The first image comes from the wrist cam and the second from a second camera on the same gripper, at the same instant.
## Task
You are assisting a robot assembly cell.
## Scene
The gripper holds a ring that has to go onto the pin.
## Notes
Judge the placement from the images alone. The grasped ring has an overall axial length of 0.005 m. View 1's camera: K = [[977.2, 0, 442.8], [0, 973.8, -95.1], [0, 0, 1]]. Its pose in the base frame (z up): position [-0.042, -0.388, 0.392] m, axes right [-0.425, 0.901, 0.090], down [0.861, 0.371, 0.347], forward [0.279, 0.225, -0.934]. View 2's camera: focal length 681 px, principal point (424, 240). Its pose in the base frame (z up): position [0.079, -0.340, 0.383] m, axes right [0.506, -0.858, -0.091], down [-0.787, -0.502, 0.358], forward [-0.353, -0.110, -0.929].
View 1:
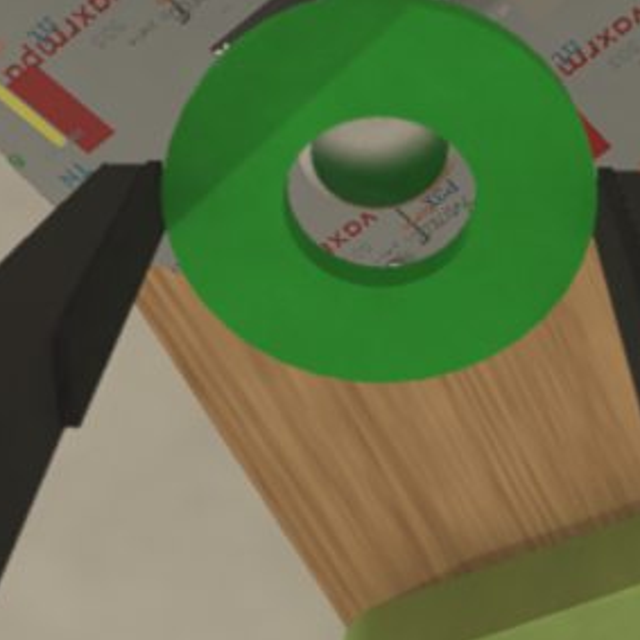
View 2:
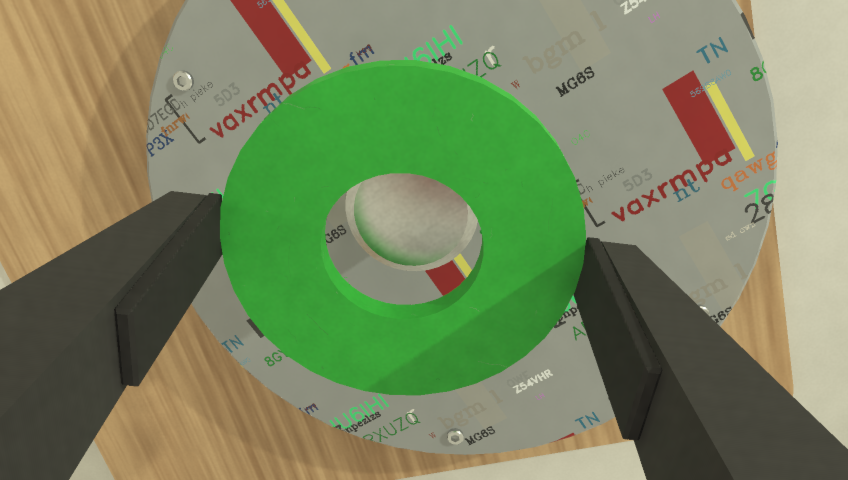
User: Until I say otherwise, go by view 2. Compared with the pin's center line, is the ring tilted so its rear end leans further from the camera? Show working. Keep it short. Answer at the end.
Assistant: Leading end at (403, 237)
10 mm back along its center line: (400, 264)
If it were straight, that would be at (396, 259)
The difference has a component of 3.3 px further from the camera
At about 5.71 px/mm, that's 3.3 / 5.71 = 0.6 mm
Its rear end leans asin(0.6 / 10) = 3° that way, so its leading end points nearer to the camera
=> yes
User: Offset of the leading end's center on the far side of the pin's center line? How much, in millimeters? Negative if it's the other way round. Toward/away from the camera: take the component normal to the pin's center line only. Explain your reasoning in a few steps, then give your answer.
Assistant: View 2: leading end at (403, 237), pin at (410, 213)
View 1: leading end at (381, 186), pin at (379, 151)
Let g be the gap along the axis, d the offset away from view 2's camera, and s the offset to the right in view 2
s ≈ 0.2 mm
In view 2 it looks 4.4 mm out along the axis: 0.34 g + 0.94 d = 4.4
In view 1 it looks 4.9 mm out along the axis: 0.57 g - 0.8 d - 0.2 s = 4.9
Solving: g = 10.1 mm, d = 1.0 mm
=> 1.0
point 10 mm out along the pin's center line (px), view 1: (382, 190)
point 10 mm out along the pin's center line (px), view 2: (404, 231)
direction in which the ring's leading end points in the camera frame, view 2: [0.02, -0.44, 0.90]
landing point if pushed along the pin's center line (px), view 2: (410, 218)
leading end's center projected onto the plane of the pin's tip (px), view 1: (379, 145)
